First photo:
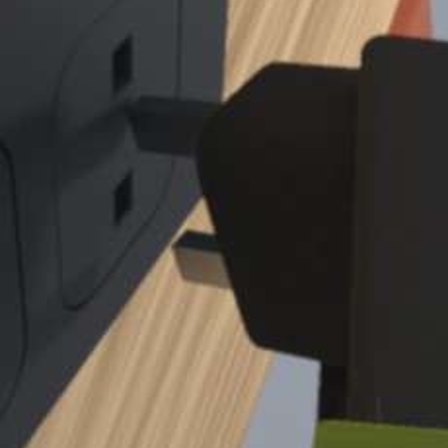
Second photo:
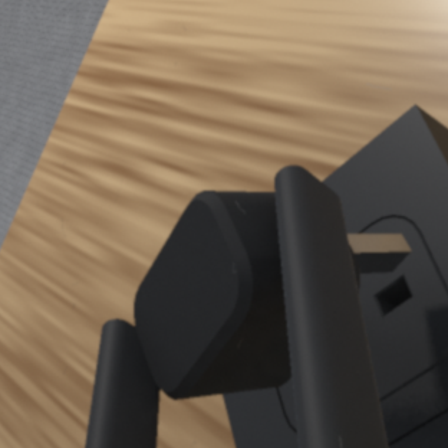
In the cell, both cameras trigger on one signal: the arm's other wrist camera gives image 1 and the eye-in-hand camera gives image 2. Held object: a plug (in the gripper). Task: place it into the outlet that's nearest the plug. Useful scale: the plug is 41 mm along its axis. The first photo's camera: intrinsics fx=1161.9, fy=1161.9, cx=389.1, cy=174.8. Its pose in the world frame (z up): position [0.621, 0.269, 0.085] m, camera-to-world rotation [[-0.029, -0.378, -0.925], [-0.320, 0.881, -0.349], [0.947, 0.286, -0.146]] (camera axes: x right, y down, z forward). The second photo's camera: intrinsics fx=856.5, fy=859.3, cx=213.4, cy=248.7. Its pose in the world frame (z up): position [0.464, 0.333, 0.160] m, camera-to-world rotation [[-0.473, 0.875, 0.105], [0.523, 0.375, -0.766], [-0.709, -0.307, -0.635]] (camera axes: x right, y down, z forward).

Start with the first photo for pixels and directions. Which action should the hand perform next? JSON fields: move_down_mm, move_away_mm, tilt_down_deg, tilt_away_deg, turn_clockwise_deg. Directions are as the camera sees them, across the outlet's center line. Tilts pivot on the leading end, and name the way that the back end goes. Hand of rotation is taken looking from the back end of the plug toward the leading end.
{"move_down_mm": -5.4, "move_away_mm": -7.1, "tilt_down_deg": 7, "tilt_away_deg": 20, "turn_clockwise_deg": 1}

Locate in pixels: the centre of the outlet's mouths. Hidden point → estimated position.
(122, 137)

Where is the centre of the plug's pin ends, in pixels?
(160, 190)

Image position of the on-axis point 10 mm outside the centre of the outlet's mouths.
(192, 158)

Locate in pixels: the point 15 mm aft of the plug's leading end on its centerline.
(250, 204)

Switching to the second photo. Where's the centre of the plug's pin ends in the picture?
(366, 288)

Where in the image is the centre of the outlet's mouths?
(350, 326)

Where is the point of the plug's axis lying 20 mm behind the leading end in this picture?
(283, 293)

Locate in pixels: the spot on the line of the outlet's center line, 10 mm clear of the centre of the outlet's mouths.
(318, 313)

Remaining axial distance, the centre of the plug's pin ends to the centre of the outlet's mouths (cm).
0.48 cm

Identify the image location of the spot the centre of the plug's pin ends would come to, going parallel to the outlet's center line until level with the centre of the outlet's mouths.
(381, 295)

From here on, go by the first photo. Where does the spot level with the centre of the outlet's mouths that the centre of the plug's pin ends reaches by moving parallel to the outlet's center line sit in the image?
(128, 180)

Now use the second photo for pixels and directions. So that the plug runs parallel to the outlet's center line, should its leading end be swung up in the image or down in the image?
down
